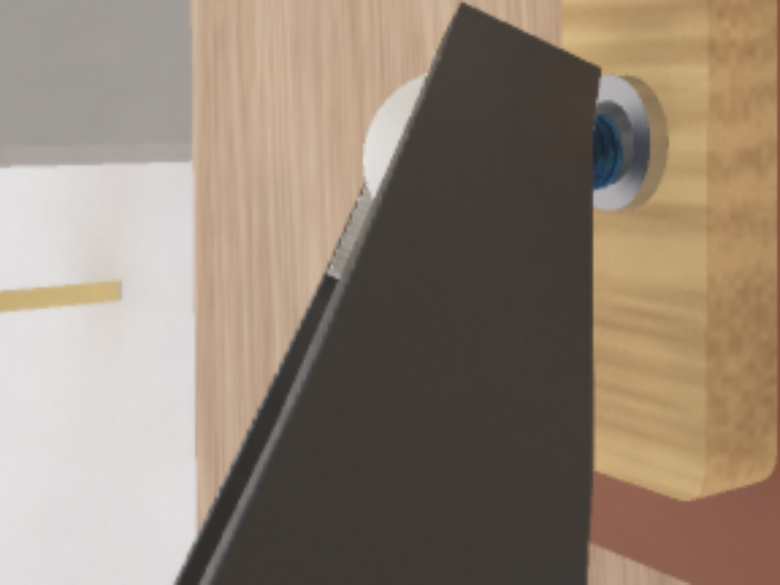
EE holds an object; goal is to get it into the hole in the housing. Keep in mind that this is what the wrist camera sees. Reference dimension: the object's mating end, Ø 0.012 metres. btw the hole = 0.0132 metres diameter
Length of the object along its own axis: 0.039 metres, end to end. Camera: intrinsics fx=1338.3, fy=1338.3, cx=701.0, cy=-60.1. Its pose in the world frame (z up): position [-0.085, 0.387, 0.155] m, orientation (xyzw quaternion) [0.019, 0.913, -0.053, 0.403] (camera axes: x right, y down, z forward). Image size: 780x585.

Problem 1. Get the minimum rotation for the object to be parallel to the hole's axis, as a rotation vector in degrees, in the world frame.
[0, 0, 0]
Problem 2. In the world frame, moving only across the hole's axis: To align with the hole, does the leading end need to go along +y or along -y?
-y
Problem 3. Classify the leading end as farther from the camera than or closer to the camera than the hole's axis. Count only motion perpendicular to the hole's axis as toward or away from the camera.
Closer
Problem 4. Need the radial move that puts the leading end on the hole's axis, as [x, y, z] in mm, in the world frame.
[1.6, -1.3, 0.0]
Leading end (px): (600,151)
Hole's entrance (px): (607,142)
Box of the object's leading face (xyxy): [578, 114, 624, 188]
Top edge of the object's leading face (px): (600,114)
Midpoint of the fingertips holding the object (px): (478,128)
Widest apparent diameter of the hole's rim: 84 px
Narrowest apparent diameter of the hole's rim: 52 px
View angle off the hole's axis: 52 degrees
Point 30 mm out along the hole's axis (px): (442,146)
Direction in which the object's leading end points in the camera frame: [0.74, 0.08, 0.67]
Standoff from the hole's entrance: 2.5 mm
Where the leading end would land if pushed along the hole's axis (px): (613,150)
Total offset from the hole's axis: 2.0 mm
